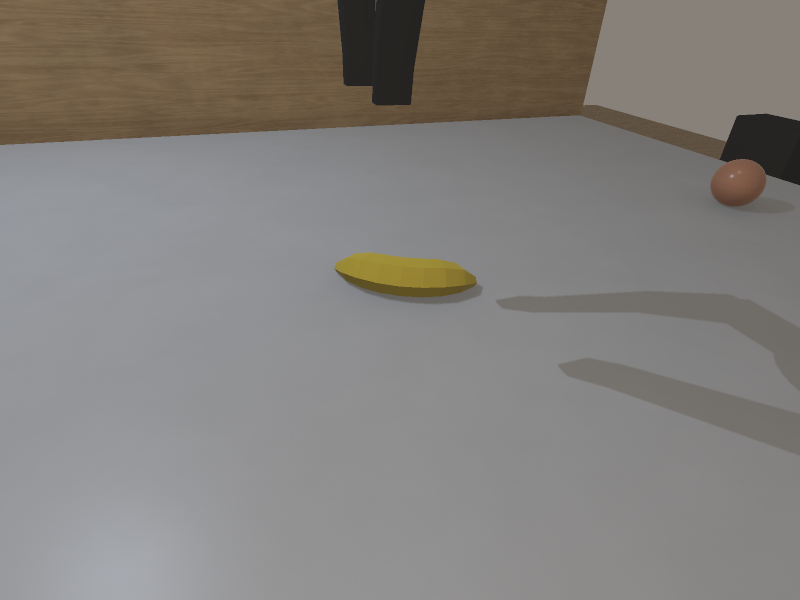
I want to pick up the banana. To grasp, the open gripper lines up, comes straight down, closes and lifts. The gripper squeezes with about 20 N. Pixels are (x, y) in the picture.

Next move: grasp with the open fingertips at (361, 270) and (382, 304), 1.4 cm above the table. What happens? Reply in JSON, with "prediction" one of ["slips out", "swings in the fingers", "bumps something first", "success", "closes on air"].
{"prediction": "bumps something first"}
